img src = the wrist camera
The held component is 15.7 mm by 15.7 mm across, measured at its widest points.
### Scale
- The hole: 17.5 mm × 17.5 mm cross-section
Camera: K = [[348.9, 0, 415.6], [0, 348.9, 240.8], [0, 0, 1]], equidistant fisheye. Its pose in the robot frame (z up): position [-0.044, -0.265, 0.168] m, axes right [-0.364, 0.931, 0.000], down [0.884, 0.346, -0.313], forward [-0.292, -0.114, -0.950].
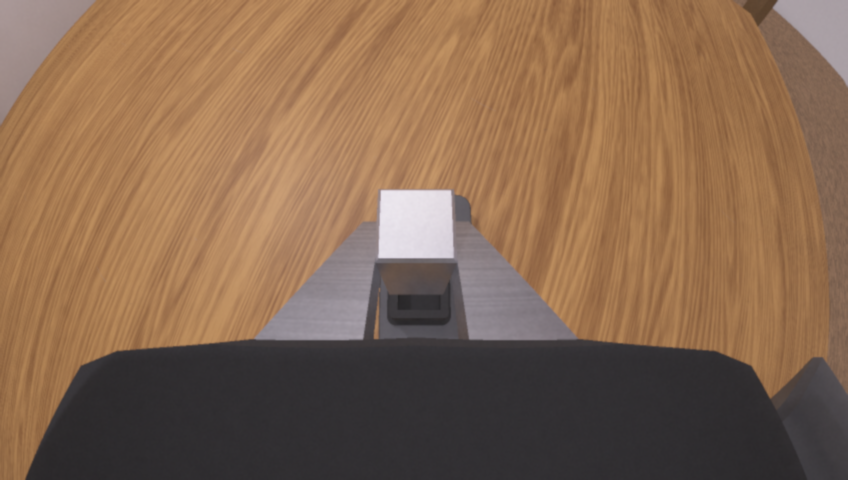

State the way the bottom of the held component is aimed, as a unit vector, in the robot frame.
[0.00, 0.00, -1.00]
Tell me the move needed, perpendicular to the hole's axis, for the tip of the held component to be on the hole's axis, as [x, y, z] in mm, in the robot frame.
[-1.7, 0.7, 0.0]
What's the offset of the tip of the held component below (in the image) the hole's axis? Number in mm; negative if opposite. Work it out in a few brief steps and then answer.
Bottom at [416, 268], hole at [419, 288]
Gap along the axis ≈ 40.5 mm
Pushed straight in, it lands at [416, 292]
Its miss has a component of 3.2 px toward the bottom of the picture
Scale that way ≈ 2.39 px/mm
Offset = 3.2 / 2.39 = 1.3 mm
Final answer: 1.3
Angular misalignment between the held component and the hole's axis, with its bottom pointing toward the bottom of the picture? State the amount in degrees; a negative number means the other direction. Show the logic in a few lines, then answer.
Bottom at [416, 268]
30 mm back along its center line: [416, 235]
If it were straight, that would be at [416, 235]
The difference has a component of 0.1 px toward the top of the picture
At about 4.39 px/mm, that's 0.1 / 4.39 = 0.0 mm
Its rear end leans asin(0.0 / 30) = 0° that way
Final answer: 0
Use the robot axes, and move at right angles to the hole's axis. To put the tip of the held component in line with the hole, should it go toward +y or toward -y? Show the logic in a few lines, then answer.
Move to the right ≈ 1.2 mm, along [-0.36, 0.93, 0.00]
Move toward the bottom of the picture ≈ -1.3 mm, along [0.93, 0.36, 0.00]
y: 1.2 × 0.93 + -1.3 × 0.36 = 0.6 mm
Final answer: +y
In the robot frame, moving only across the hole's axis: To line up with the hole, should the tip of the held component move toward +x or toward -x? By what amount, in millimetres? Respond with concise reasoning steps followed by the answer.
Move to the right ≈ 1.2 mm, along [-0.36, 0.93, 0.00]
Move toward the bottom of the picture ≈ -1.3 mm, along [0.93, 0.36, 0.00]
x: 1.2 × -0.36 + -1.3 × 0.93 = -1.6 mm
Final answer: 1.6 mm -x
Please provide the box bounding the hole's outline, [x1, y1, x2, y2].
[397, 268, 440, 309]
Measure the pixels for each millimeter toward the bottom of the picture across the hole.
2.4
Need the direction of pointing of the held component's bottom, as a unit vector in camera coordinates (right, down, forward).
[0.00, 0.31, 0.95]
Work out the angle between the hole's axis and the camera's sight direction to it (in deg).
10
